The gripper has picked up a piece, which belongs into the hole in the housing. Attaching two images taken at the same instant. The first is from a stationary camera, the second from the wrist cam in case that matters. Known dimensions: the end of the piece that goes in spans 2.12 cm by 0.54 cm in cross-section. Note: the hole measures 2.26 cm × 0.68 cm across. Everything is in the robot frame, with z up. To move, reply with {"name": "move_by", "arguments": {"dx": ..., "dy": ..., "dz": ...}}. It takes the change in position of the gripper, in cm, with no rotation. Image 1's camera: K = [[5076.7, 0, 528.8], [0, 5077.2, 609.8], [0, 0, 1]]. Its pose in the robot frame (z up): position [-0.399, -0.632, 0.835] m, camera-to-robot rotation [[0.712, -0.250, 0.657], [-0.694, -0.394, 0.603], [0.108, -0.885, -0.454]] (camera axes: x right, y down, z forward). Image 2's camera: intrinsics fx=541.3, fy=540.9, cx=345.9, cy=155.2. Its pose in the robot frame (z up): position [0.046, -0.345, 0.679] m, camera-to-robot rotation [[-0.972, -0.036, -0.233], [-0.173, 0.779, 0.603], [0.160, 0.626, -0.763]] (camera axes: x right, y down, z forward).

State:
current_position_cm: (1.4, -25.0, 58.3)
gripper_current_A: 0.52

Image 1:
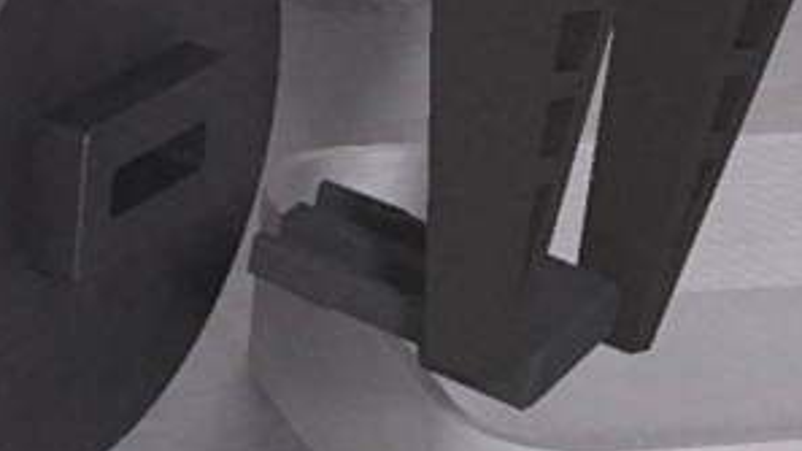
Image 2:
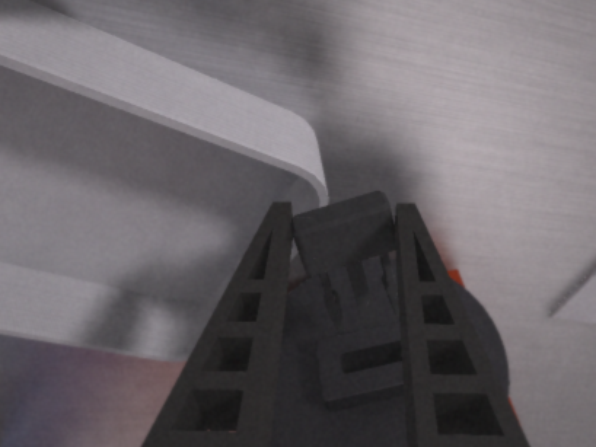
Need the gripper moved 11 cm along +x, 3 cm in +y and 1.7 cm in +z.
{"name": "move_by", "arguments": {"dx": 11.0, "dy": 3.0, "dz": 1.7}}
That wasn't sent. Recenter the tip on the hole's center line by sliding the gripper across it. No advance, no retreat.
{"name": "move_by", "arguments": {"dx": 0.0, "dy": 0.0, "dz": 0.2}}
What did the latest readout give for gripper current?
0.52 A
